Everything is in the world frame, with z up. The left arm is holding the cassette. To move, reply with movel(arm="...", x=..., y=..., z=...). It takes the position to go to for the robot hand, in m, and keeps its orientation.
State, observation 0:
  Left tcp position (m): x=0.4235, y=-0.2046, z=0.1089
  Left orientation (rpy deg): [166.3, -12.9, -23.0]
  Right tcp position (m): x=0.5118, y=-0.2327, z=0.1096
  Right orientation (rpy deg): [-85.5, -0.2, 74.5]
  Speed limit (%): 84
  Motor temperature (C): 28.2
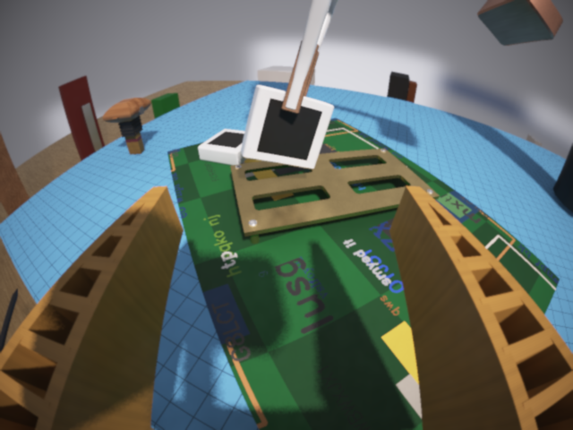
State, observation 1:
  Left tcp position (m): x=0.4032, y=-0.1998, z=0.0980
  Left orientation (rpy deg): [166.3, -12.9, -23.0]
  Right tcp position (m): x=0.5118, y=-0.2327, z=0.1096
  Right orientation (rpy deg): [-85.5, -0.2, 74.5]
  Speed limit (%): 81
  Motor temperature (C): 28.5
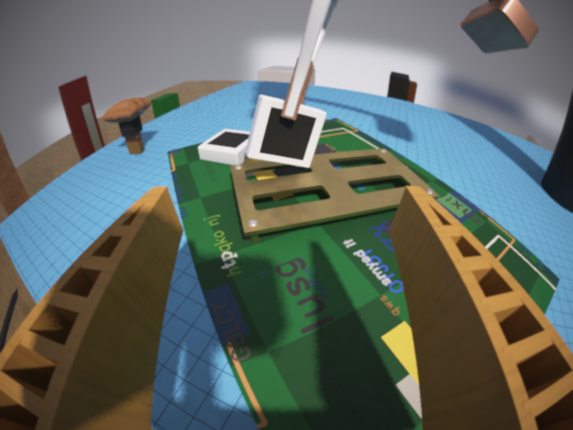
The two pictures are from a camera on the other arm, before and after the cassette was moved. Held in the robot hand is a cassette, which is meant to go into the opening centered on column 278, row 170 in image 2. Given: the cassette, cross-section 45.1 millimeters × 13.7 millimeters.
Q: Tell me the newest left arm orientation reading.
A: [166.3, -12.9, -23.0]
